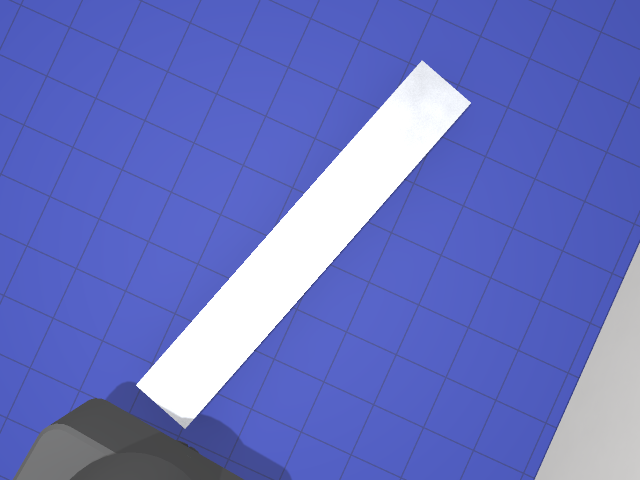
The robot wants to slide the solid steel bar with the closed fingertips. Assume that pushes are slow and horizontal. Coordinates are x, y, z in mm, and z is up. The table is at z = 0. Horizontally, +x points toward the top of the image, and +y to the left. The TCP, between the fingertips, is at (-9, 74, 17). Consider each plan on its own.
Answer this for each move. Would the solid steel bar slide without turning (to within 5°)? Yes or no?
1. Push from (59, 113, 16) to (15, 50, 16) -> No
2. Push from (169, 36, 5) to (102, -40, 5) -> No
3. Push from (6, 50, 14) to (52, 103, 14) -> No
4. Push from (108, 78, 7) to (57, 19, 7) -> No
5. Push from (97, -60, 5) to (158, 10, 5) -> No
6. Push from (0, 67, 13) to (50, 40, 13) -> Yes
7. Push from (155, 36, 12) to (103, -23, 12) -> No
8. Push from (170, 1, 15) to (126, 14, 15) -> Yes
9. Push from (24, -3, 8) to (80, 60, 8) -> No
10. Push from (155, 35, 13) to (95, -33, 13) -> No
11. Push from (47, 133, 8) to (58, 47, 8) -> No
